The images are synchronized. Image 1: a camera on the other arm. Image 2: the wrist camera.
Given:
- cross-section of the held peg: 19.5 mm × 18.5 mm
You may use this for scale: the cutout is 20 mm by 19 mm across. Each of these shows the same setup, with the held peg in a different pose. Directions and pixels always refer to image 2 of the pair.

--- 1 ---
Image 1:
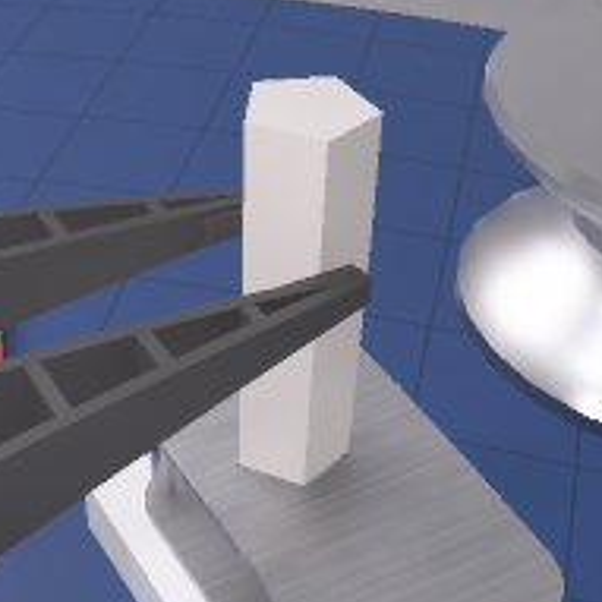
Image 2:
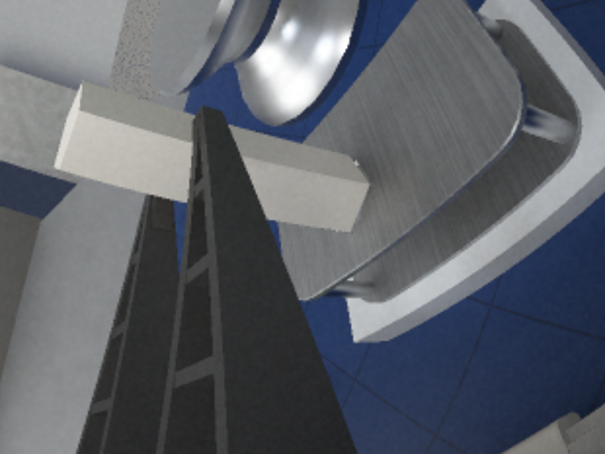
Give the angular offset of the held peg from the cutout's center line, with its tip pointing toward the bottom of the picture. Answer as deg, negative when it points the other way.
0.0
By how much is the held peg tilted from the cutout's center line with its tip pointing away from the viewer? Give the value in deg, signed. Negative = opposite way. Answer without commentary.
0.0
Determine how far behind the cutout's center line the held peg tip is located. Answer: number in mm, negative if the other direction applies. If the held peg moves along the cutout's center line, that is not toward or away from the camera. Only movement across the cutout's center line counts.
0.0
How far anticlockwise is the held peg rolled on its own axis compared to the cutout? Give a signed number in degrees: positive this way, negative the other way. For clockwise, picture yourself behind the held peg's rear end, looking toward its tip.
0.0
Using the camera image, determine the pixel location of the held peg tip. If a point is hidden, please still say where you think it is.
(341, 196)
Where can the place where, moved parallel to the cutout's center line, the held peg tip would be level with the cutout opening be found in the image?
(344, 196)

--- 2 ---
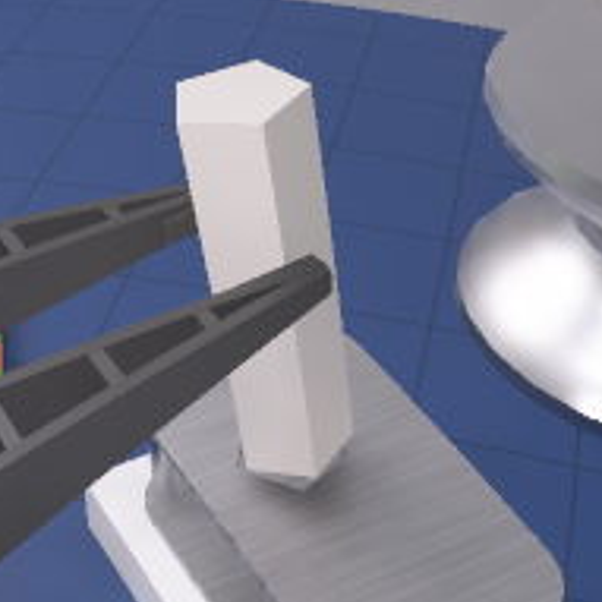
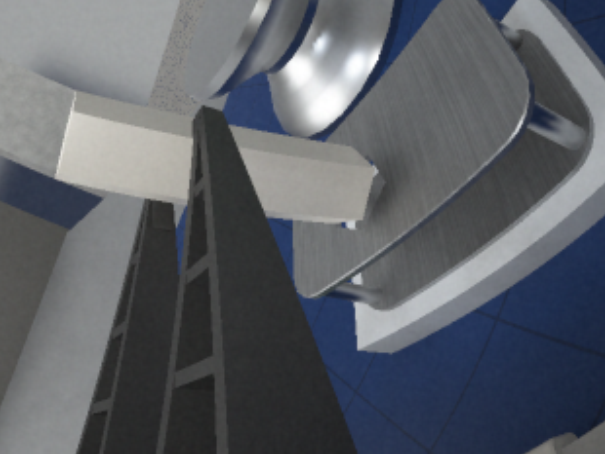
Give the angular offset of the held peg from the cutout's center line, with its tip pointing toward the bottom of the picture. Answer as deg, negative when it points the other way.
-8.9
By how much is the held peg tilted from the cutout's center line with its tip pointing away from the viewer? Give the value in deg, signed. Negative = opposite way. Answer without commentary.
1.7
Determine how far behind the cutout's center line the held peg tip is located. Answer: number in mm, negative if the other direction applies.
-2.0
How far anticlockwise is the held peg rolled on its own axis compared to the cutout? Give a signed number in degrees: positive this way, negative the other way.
7.9
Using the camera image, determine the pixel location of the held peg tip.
(349, 187)
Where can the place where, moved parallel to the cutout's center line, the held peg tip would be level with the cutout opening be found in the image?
(363, 191)
